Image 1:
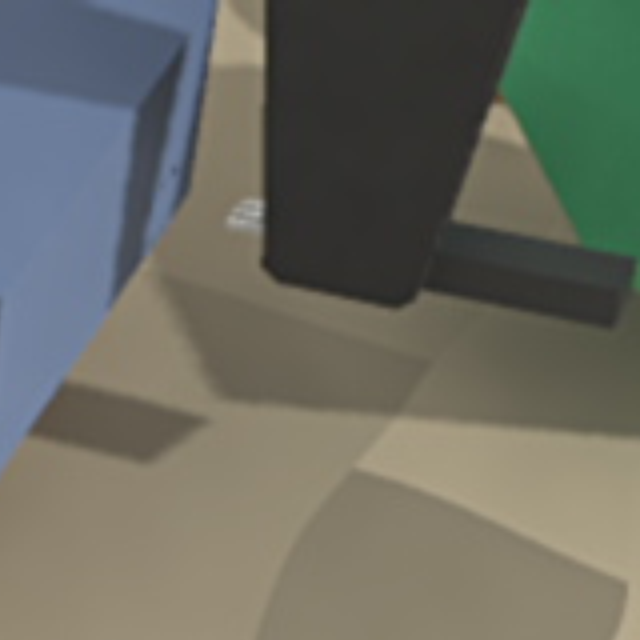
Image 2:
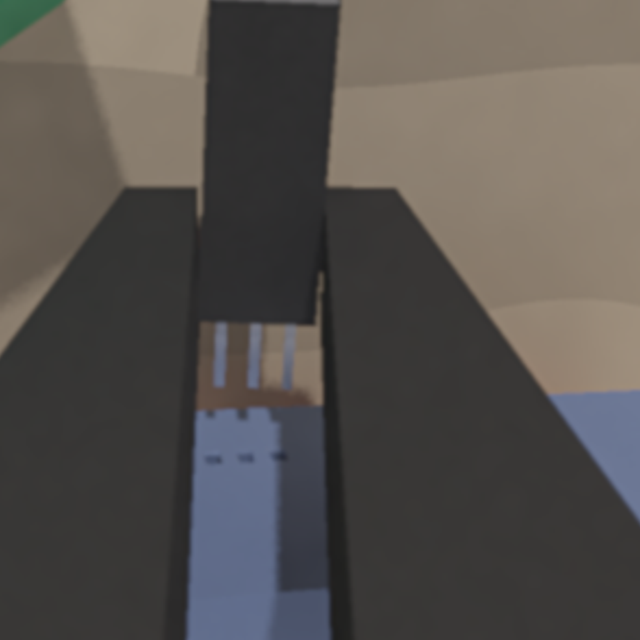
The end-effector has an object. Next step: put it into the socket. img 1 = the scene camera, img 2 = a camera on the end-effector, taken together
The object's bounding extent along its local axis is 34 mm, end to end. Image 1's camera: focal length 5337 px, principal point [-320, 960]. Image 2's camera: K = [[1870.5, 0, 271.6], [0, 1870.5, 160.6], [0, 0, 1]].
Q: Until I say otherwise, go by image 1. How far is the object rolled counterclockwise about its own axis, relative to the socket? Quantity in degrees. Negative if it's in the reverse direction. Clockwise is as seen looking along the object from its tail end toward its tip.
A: -14

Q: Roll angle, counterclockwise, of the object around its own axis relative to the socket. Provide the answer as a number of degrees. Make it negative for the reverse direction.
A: -14

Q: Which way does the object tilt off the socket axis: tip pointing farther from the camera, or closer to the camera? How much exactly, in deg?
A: Closer, 3°

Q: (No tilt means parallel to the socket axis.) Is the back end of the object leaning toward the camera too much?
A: No

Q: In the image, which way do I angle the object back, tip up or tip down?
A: Tip up

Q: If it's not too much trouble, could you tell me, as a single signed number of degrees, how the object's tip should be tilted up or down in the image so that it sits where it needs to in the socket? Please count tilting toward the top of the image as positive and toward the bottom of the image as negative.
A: +5°

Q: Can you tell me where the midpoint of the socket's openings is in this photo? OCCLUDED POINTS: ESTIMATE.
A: [163, 187]

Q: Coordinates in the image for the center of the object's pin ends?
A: [233, 213]

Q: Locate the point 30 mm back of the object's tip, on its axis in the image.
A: [579, 284]

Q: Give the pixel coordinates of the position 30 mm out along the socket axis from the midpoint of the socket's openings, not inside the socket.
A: [497, 286]

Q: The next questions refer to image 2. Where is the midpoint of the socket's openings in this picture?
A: [245, 456]

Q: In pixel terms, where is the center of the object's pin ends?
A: [252, 384]

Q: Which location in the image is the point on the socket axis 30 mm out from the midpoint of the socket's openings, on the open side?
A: [299, 115]

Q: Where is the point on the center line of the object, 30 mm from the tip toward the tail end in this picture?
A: [272, 38]

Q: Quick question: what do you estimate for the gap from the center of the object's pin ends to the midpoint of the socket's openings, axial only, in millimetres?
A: 6 mm

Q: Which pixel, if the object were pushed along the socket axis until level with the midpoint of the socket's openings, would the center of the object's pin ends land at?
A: [242, 451]

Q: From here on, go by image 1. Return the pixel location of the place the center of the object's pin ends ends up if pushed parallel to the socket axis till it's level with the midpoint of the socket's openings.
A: [163, 192]
